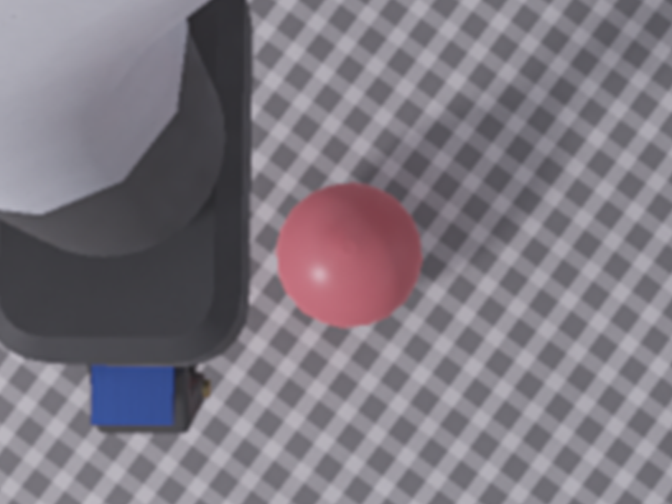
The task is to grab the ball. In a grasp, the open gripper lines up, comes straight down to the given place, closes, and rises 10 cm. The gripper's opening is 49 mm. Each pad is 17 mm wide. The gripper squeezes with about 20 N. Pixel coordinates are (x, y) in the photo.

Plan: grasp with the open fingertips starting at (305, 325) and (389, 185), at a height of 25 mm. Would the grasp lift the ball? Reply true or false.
true
